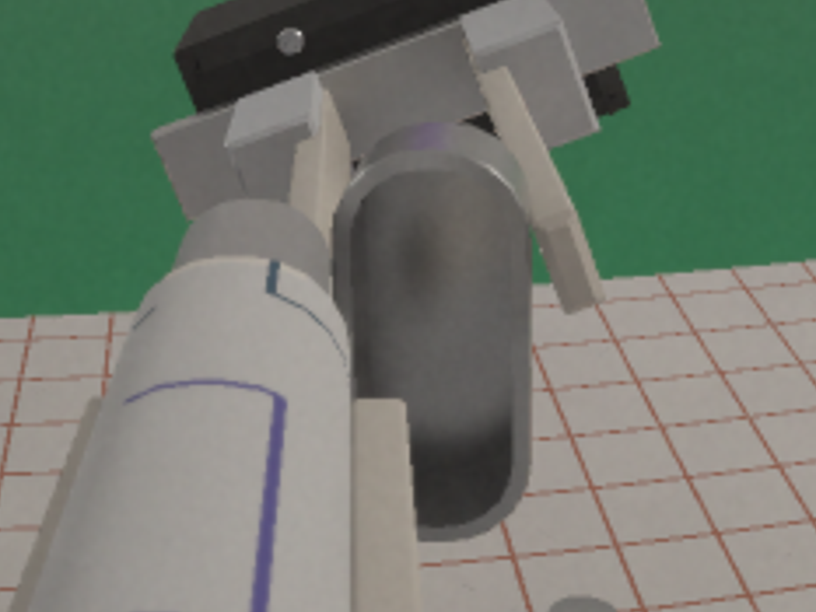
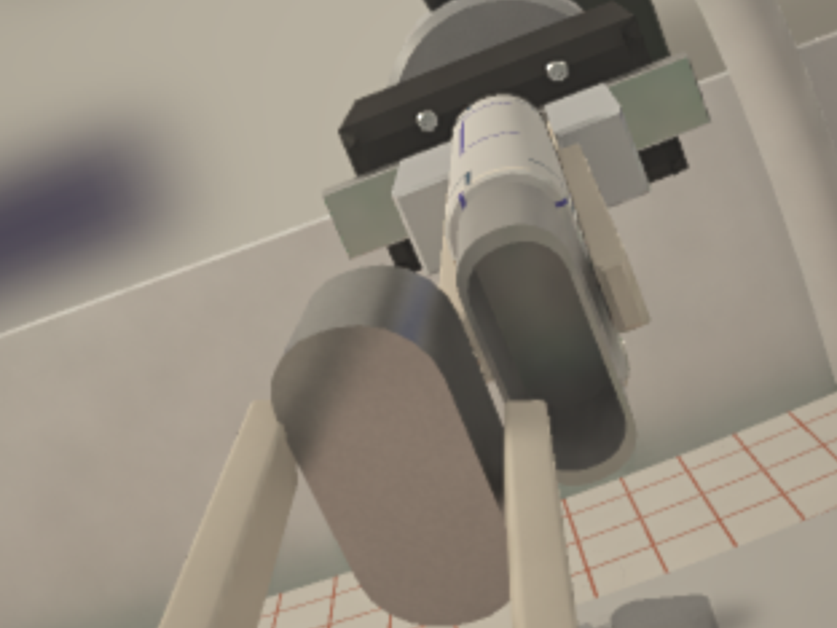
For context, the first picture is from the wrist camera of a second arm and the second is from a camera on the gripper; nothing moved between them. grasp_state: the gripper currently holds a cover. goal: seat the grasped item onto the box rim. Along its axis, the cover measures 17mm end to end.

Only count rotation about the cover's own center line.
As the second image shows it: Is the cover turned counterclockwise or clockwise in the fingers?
Counterclockwise
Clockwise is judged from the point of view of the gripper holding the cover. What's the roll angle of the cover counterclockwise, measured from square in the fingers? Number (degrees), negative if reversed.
18.9
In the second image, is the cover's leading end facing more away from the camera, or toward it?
Away
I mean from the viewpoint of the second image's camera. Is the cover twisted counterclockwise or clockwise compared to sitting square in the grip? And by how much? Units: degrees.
Counterclockwise, 18.9°
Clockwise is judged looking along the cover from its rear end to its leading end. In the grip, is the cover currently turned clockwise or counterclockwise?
Counterclockwise
